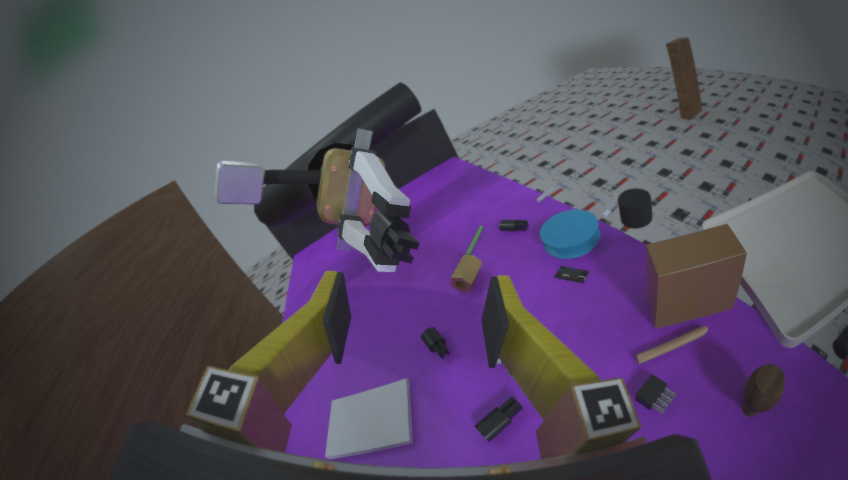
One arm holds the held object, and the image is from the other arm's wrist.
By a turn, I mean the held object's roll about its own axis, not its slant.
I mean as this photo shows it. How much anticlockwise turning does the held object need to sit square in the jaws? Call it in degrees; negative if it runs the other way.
10.2
